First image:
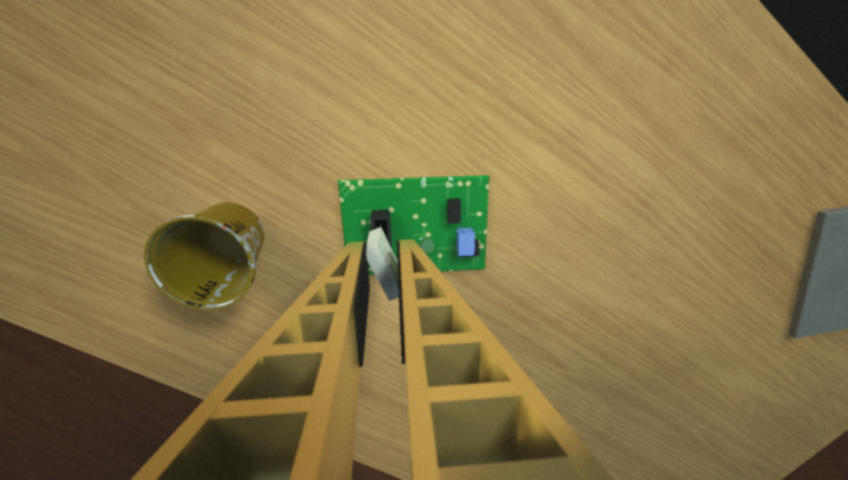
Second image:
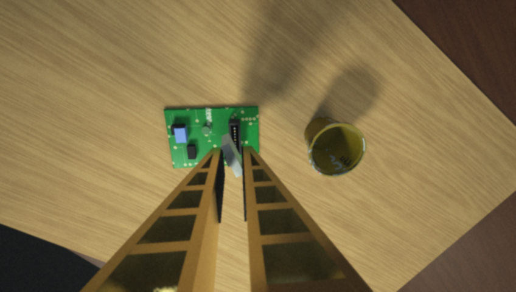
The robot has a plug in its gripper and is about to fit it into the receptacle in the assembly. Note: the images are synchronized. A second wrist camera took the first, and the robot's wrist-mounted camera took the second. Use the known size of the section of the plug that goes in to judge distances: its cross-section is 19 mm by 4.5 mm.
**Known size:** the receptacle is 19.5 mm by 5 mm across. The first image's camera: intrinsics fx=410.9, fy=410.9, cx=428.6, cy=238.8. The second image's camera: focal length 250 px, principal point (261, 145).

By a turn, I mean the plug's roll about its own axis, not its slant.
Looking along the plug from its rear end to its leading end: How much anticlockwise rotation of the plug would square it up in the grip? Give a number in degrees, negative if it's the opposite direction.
-21
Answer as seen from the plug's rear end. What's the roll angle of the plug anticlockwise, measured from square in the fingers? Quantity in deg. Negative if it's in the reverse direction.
21
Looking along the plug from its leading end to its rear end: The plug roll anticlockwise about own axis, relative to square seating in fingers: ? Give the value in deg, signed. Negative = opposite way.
-21
